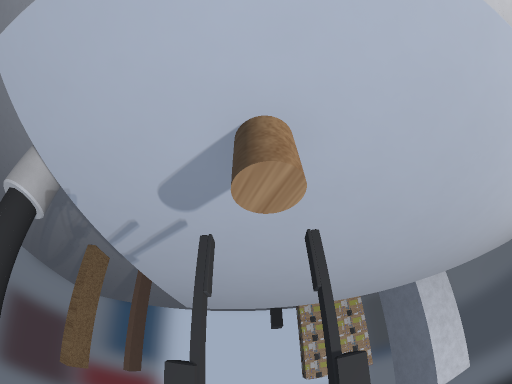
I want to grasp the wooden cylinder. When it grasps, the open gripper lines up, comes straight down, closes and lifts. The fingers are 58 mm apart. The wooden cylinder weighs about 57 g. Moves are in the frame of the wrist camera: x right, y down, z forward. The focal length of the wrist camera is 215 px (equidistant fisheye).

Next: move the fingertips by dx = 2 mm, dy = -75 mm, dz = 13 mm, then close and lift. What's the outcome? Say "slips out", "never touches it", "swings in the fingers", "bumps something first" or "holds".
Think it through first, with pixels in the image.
Open fingertips: (220, 126) and (302, 122)
Their height above the table: 11 mm
Way in: clear.
The fingers overlap it by 42 mm from their tips.
They meet a corner or a slope.
That's too steep for friction to hold.
Answer: slips out
